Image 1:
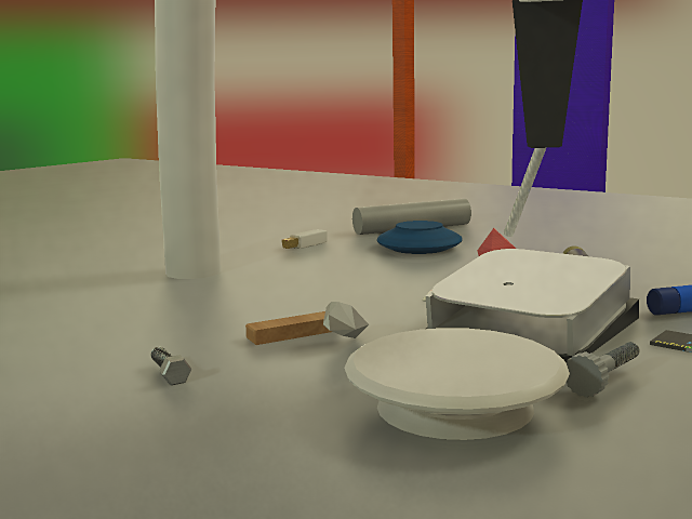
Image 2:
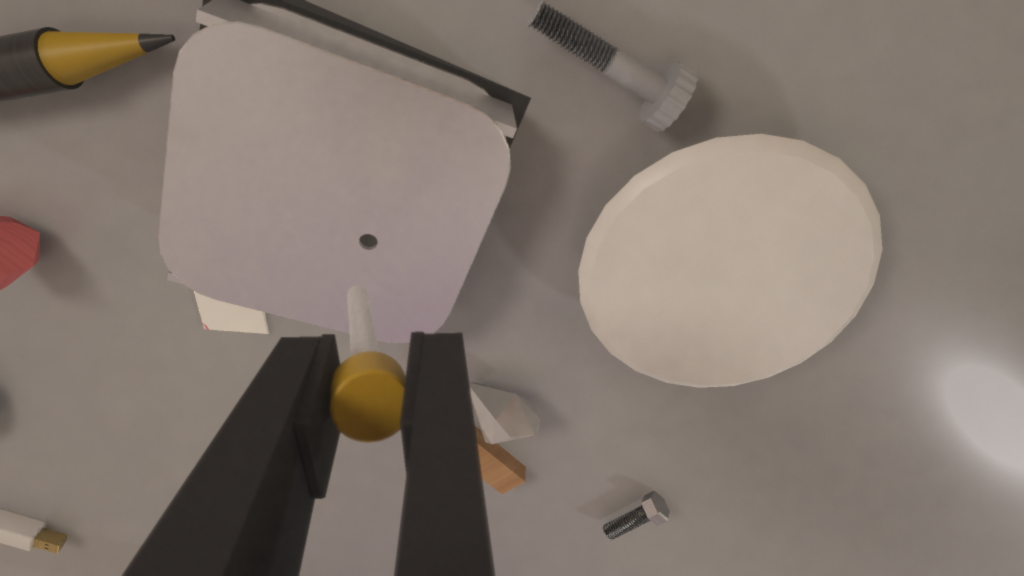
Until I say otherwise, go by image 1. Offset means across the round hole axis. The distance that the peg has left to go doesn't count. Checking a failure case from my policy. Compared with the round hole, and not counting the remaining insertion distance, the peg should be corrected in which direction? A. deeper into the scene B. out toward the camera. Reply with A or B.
A
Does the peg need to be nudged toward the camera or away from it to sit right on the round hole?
Away from it
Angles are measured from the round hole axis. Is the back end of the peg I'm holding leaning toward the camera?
Yes.
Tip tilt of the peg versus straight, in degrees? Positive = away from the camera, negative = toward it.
+14°
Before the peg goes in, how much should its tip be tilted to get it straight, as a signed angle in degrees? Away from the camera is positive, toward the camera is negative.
-14°
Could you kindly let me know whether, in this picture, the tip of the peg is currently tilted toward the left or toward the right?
The tip is tilted toward the left.
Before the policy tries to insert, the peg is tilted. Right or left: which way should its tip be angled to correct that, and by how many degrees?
Right, 19 degrees
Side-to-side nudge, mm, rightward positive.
-1.0 mm
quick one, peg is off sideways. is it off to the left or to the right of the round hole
to the right
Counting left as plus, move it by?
1.0 mm
